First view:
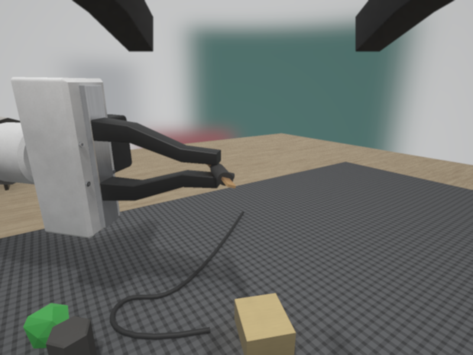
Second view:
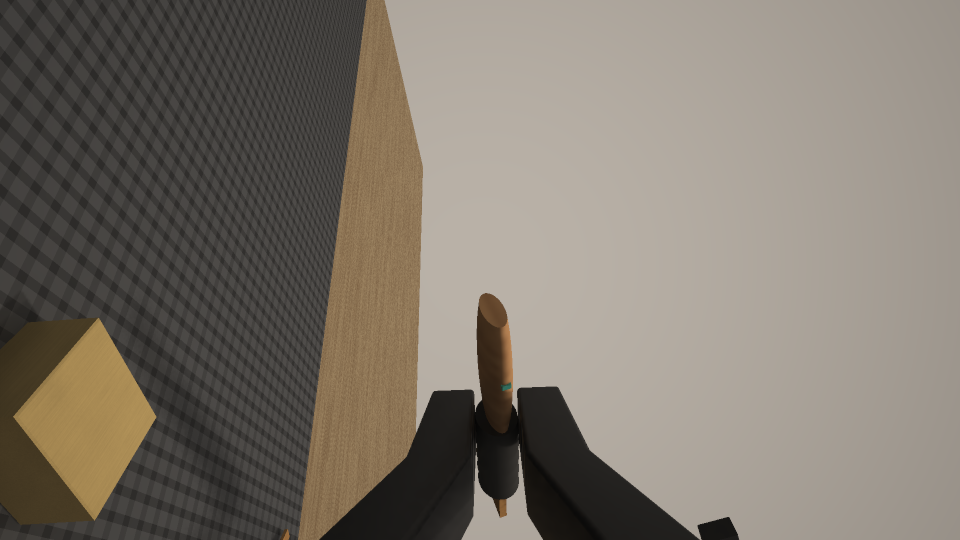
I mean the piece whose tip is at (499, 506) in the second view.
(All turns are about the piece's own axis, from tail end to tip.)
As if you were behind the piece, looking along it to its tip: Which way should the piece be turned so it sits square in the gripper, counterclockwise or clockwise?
Clockwise

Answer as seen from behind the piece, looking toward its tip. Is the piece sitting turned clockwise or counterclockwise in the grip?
Counterclockwise

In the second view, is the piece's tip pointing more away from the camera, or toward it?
Away

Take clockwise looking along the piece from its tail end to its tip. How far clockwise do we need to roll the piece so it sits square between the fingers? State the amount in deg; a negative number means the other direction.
18

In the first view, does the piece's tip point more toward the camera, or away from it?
Toward
